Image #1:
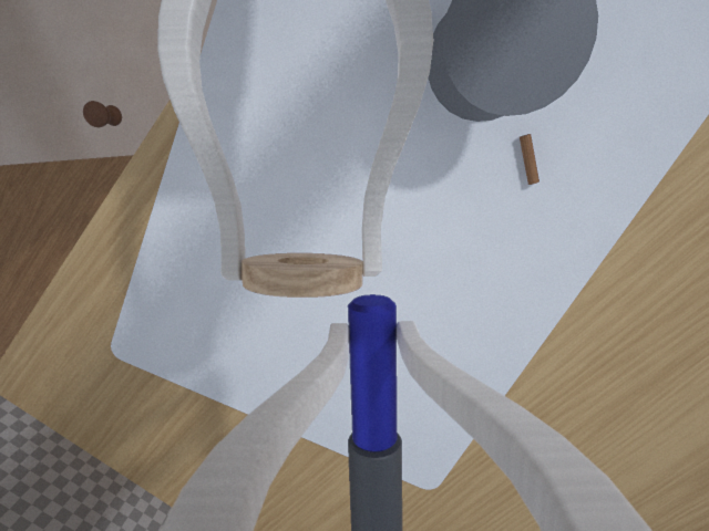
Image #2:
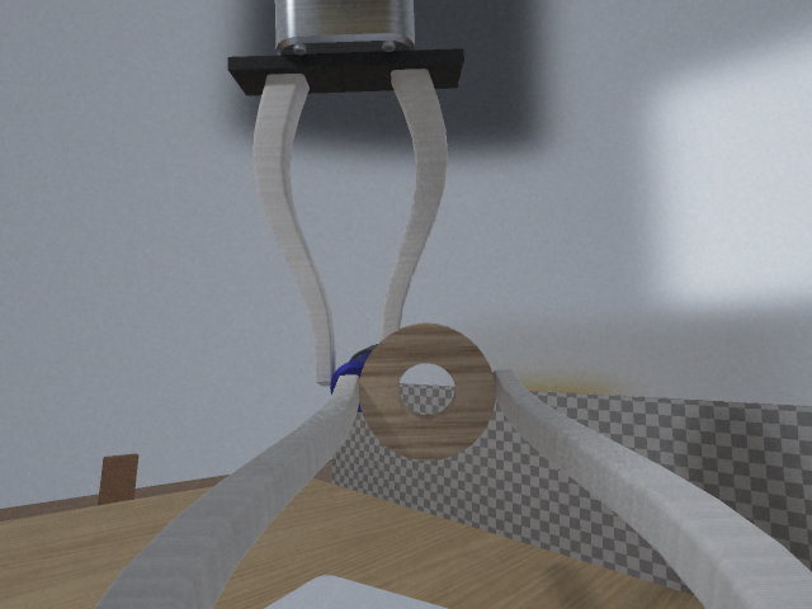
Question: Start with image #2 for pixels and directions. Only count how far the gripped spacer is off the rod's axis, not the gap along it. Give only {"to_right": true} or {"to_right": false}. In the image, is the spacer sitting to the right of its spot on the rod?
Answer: {"to_right": true}
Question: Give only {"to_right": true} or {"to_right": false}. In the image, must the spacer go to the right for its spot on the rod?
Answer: {"to_right": false}
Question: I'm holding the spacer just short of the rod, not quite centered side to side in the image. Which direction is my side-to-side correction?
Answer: Leftward.
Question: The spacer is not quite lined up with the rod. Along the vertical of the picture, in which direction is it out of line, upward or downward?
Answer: Upward
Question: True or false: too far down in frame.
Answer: False
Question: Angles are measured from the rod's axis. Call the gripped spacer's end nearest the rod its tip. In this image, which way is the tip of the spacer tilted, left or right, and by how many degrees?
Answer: Right, 3.1 degrees
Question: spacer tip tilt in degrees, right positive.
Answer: 3.1
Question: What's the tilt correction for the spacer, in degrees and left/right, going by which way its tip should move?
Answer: 3.1° left
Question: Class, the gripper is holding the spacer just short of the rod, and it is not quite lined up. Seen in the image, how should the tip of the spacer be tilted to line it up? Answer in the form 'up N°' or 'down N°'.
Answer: down 3.8°
